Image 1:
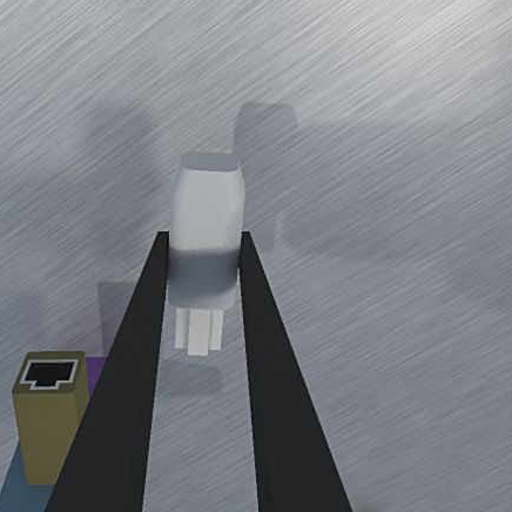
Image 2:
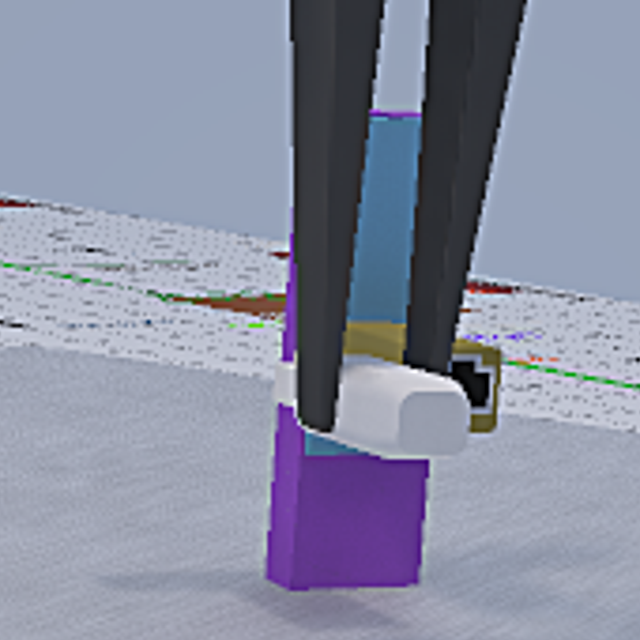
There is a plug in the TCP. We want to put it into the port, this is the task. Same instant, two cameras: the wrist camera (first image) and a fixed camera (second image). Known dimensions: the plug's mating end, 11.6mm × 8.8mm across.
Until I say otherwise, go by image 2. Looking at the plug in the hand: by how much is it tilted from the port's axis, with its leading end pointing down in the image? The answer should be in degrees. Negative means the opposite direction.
1
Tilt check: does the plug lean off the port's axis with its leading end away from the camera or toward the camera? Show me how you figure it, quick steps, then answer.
Leading end at (303, 382)
50 mm back along its center line: (430, 422)
If it were straight, that would be at (446, 431)
The difference has a component of 17.3 px toward the camera
At about 5.18 px/mm, that's 17.3 / 5.18 = 3.3 mm
Its tail end leans asin(3.3 / 50) = 4° that way, so its leading end points away from the camera
Final answer: away
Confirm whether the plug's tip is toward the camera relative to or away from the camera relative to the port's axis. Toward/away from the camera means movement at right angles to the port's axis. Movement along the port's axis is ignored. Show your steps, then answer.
Image 2: leading end at (303, 382), port at (461, 390)
Image 1: leading end at (197, 340), port at (49, 371)
Let g be the gap along the axis, d the offset away from image 2's camera, and s the offset downward in image 2
s ≈ 7.8 mm
In image 2 it looks -27.2 mm out along the axis: 0.54 g + 0.84 d - 0.01 s = -27.2
In image 1 it looks -1.0 mm out along the axis: 0.76 g + 0.37 d + 0.54 s = -1.0
Solving: g = 12.9 mm, d = -40.6 mm
Final answer: toward
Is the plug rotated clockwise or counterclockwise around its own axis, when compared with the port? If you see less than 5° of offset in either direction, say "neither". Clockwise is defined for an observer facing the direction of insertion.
neither
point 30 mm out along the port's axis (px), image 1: (37, 277)
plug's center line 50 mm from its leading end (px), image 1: (209, 166)
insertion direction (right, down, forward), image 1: [0.00, 0.93, 0.36]
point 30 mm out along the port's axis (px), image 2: (547, 417)
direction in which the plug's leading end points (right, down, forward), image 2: [-0.45, -0.15, 0.88]
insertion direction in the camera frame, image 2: [-0.50, -0.18, 0.85]
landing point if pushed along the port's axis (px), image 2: (271, 371)
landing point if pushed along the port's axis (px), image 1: (198, 378)
